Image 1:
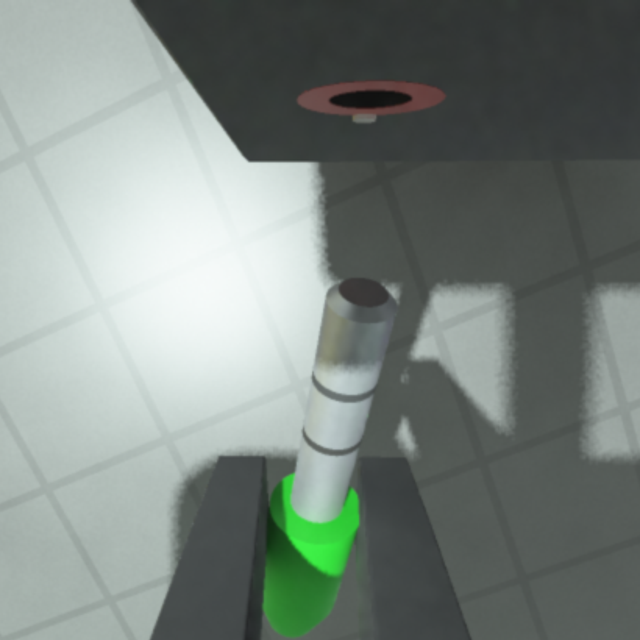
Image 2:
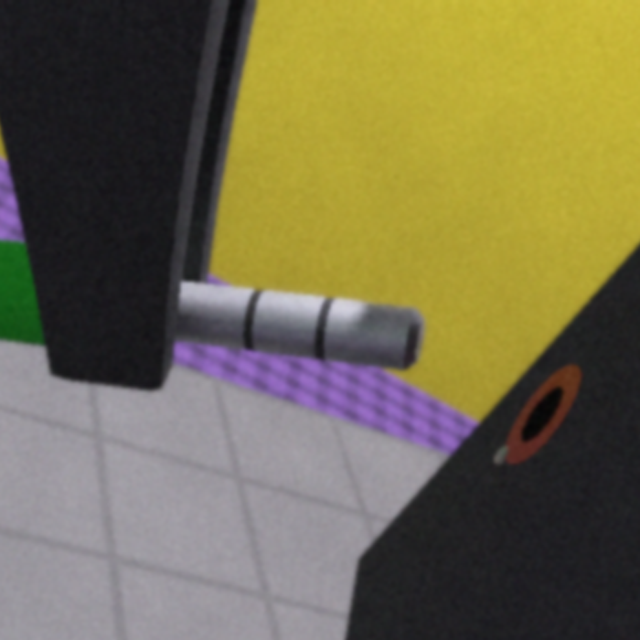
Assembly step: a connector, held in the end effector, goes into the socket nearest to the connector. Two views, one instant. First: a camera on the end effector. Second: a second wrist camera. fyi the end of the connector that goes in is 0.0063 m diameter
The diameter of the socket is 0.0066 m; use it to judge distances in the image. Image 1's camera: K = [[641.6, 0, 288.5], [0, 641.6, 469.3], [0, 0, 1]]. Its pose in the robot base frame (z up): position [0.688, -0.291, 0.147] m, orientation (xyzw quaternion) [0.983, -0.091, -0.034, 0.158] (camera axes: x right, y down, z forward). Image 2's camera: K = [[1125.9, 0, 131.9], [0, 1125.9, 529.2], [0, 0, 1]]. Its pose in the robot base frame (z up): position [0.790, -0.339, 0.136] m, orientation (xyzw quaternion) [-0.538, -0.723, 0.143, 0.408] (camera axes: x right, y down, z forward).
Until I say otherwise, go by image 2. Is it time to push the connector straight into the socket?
Not yet. Swing the connector's rear end 24 degrees up in the image and 20 degrees toward the camera, pivoting on its tip. Then push it straight in.
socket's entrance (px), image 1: [370, 99]
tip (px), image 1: [363, 291]
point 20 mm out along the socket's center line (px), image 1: [361, 354]
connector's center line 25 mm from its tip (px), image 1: [321, 479]
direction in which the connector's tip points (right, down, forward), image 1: [0.11, -0.66, -0.75]
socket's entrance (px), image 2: [541, 414]
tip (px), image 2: [420, 340]
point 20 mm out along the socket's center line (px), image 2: [375, 313]
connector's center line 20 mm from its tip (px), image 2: [229, 317]
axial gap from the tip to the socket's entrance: 15 mm
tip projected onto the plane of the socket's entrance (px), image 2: [541, 414]
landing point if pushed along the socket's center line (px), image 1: [370, 99]
